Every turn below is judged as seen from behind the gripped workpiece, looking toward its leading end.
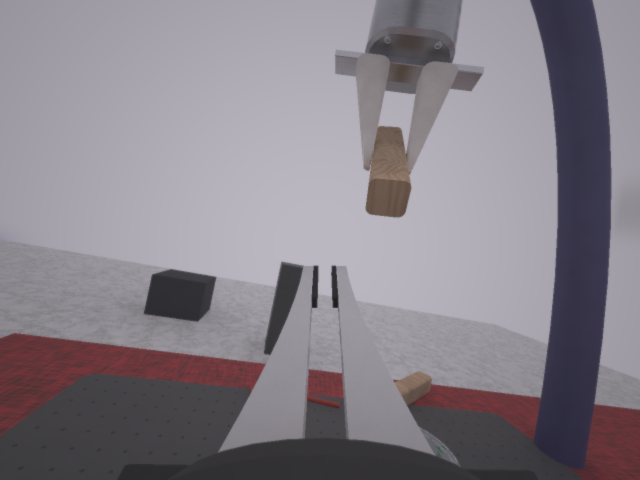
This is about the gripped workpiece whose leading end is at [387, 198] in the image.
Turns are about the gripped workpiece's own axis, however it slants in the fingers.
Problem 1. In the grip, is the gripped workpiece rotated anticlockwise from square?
No
